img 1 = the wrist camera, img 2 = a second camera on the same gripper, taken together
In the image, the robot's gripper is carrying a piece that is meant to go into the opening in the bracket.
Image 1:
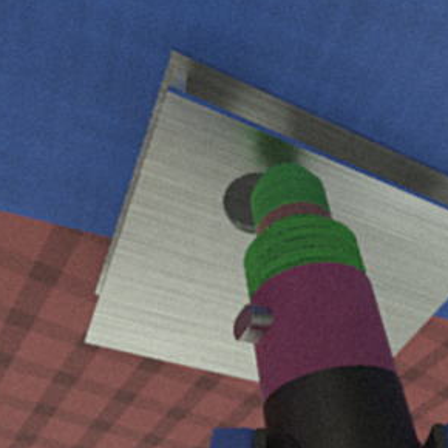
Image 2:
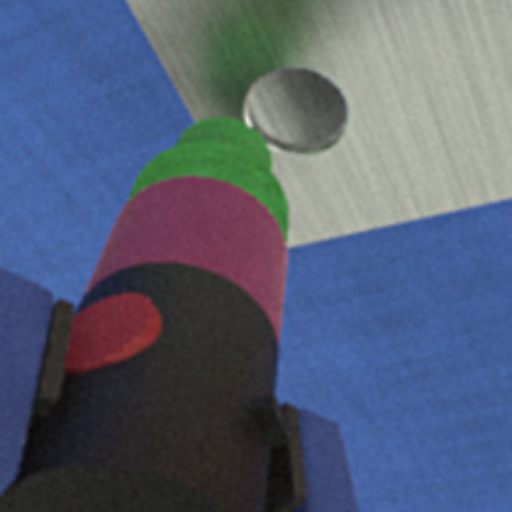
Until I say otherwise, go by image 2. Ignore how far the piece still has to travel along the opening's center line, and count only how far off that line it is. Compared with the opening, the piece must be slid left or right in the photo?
Right
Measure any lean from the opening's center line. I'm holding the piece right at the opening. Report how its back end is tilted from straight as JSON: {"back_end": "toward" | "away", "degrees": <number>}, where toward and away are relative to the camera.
{"back_end": "toward", "degrees": 12}
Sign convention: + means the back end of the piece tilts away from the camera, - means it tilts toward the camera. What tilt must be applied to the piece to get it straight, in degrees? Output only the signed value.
+12
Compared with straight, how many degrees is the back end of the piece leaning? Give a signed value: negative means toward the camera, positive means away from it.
-12°
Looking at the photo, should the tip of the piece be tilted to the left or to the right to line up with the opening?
To the right.
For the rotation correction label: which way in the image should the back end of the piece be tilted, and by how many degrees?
Left, 2°
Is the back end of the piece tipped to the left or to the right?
right
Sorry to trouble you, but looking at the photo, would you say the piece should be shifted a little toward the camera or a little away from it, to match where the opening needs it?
toward
